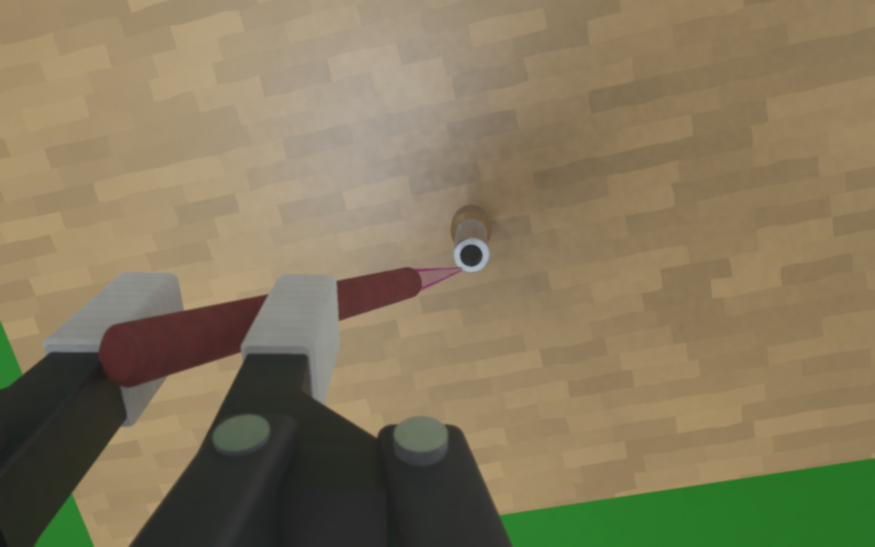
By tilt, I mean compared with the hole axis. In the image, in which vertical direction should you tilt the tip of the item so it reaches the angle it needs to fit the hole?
Up

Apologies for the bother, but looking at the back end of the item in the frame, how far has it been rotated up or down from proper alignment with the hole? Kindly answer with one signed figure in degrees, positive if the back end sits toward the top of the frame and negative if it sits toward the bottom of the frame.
+8°

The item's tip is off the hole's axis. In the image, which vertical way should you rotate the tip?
Up

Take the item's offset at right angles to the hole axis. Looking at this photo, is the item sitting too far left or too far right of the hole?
It's sitting too far left.

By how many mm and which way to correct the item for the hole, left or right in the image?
3 mm right

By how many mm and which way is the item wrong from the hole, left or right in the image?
3 mm left

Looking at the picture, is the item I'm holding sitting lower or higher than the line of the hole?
lower

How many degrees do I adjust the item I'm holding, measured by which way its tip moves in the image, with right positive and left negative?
-19°

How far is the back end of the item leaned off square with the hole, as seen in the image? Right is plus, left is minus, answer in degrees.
-19°
